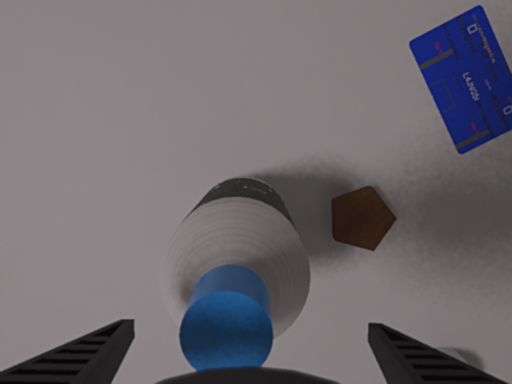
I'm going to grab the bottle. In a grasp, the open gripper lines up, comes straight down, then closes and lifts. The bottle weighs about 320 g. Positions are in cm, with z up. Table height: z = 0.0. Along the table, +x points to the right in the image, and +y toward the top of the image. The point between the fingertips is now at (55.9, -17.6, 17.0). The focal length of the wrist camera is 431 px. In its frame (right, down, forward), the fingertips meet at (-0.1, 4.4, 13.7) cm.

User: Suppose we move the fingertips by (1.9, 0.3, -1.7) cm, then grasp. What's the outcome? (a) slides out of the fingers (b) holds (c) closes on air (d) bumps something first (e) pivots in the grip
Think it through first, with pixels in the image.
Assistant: Open fingertips: (200, 299) and (408, 303)
Their height above the table: 15.3 cm
Way in: a finger hits the bottle at (190, 341).
Answer: d
